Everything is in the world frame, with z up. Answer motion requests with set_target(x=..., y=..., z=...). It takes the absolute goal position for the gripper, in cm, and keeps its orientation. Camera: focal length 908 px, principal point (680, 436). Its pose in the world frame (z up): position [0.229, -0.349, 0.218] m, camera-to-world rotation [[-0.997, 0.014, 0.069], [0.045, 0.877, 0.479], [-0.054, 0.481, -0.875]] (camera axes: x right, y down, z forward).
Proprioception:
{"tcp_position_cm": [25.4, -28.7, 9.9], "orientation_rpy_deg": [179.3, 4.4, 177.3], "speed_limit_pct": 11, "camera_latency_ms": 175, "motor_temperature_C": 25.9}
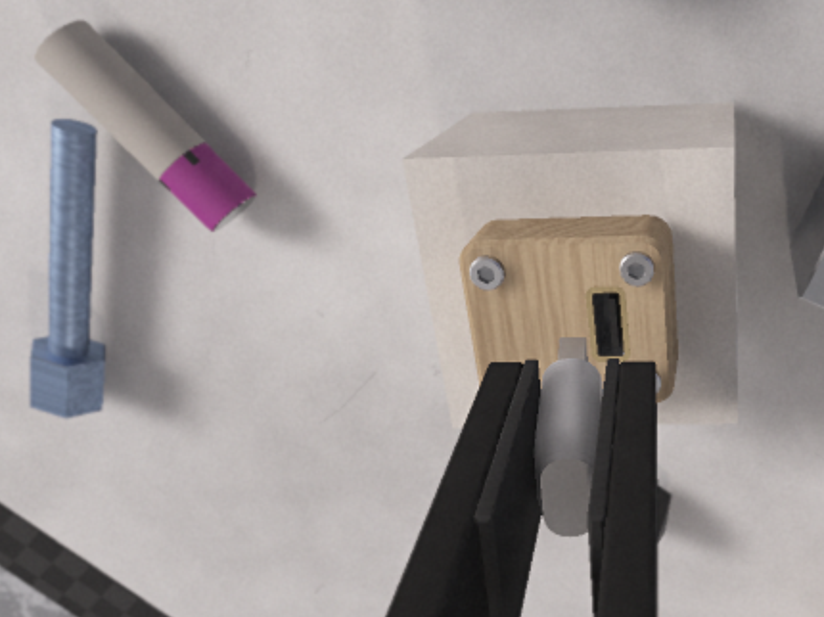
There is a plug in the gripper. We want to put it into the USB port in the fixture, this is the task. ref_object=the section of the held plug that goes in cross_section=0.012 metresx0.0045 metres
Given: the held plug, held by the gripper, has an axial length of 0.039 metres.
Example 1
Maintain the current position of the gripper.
set_target(x=25.4, y=-28.7, z=9.9)
